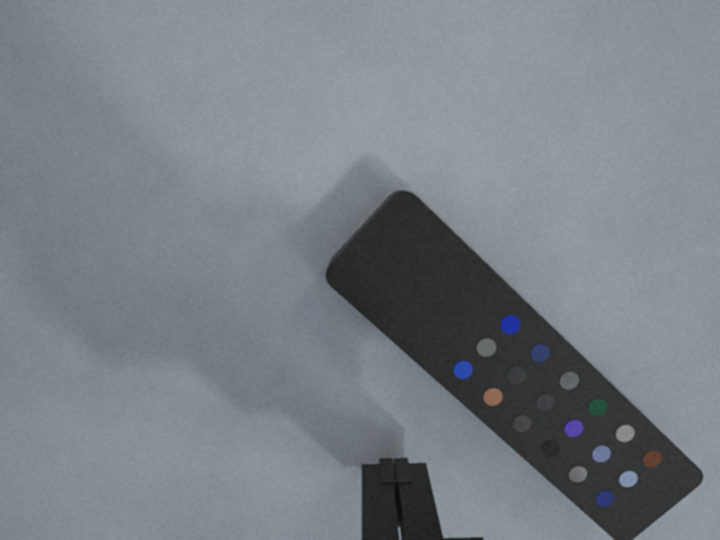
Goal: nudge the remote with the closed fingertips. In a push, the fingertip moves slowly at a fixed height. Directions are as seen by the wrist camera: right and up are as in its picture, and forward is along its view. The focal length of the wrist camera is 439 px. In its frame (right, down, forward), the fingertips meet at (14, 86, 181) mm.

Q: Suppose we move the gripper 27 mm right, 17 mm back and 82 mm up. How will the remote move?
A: It slides, and turns clockwise by about 30° (seen from above).
